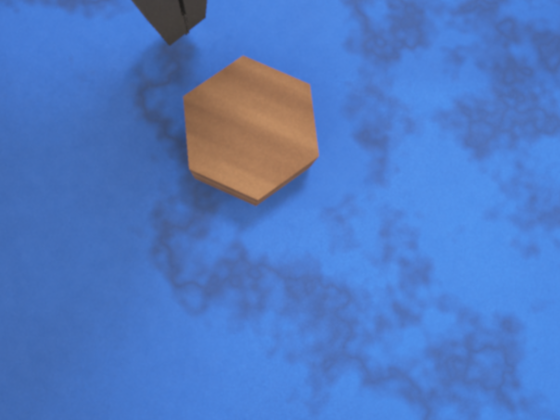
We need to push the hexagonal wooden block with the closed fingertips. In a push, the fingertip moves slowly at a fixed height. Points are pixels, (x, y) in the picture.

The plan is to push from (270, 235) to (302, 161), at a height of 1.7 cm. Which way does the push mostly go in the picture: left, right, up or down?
up

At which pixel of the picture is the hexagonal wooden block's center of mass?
(249, 133)

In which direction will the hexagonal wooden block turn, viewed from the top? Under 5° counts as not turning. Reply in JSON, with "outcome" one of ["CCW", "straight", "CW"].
{"outcome": "CCW"}
